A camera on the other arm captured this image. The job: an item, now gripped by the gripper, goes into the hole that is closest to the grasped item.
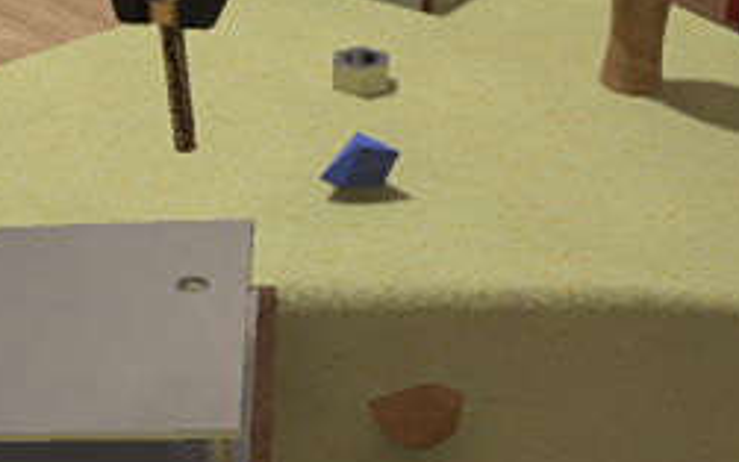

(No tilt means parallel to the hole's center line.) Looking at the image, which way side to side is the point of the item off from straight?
Right
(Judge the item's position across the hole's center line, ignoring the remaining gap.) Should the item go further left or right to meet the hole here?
left
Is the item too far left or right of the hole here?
right
